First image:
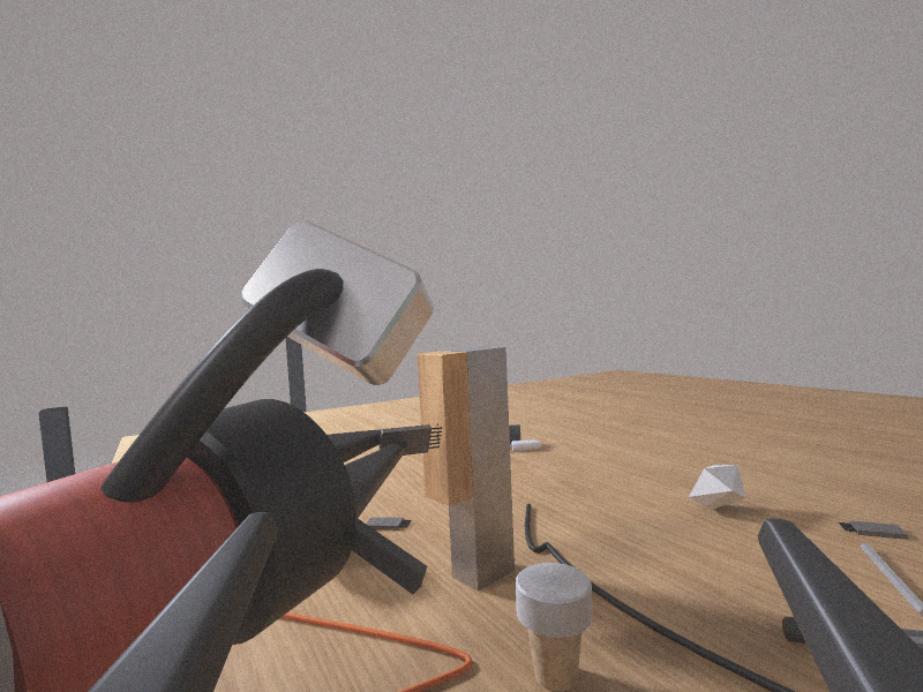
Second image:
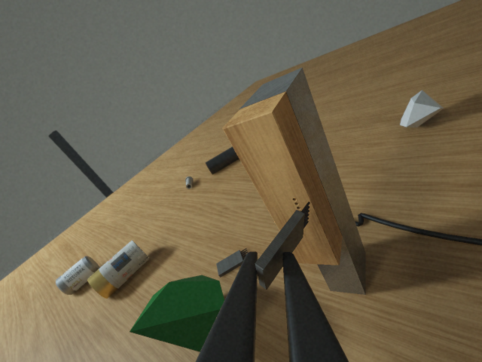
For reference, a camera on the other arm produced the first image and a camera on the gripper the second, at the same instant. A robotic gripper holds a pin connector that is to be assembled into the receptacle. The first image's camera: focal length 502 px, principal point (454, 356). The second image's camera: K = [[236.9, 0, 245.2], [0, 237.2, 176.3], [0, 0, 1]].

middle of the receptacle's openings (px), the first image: (438, 435)
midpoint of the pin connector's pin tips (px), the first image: (440, 437)
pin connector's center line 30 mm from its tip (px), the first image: (388, 443)
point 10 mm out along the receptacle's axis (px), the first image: (424, 439)
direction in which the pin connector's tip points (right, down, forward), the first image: [0.92, -0.04, 0.40]
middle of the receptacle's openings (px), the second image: (299, 210)
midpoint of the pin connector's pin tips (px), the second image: (308, 212)
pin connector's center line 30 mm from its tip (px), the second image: (268, 267)
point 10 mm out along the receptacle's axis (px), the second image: (294, 227)
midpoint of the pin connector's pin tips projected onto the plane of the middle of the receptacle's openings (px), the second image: (309, 209)
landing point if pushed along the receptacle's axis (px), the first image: (443, 436)

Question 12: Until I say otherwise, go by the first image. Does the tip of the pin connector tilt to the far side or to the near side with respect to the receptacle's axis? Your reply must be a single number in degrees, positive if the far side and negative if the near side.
-16.9

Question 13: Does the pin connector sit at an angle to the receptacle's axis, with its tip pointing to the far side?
no

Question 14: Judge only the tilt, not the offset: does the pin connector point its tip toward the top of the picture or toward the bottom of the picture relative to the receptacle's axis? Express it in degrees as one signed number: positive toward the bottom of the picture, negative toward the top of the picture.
7.8

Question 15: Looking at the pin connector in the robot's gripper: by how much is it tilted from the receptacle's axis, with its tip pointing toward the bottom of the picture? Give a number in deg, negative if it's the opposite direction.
7.8

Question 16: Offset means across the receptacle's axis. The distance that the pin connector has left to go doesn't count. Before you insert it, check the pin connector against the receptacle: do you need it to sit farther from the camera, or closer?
Farther

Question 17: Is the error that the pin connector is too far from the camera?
No

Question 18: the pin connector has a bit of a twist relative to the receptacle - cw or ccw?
cw

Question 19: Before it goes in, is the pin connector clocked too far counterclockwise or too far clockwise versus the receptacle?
clockwise

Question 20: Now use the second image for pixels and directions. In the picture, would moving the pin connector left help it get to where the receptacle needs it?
Yes

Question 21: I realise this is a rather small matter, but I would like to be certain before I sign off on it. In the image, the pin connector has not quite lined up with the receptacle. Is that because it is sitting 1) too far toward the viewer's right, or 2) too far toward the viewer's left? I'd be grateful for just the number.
1

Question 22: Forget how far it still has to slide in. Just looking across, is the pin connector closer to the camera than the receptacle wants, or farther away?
closer
